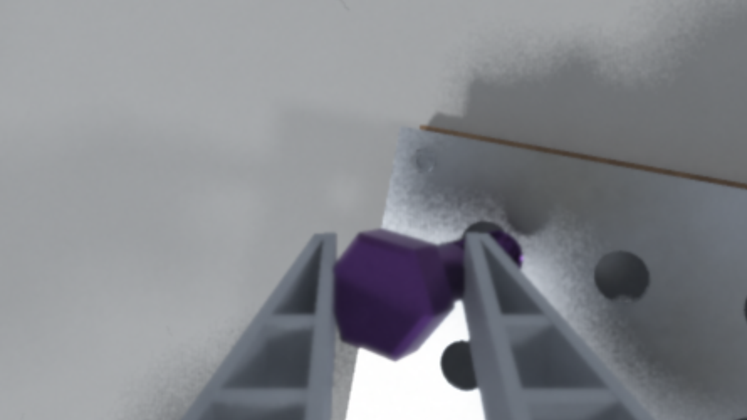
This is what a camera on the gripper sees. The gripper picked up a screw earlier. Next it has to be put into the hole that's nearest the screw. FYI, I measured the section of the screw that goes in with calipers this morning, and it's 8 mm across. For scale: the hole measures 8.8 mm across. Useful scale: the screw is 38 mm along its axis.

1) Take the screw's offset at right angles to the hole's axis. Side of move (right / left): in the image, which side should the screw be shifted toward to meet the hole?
Left
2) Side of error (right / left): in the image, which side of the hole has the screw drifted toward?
Right
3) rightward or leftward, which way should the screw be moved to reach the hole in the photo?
leftward
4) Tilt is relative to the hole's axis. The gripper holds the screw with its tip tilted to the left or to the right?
The tip is tilted to the right.
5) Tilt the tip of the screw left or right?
Left
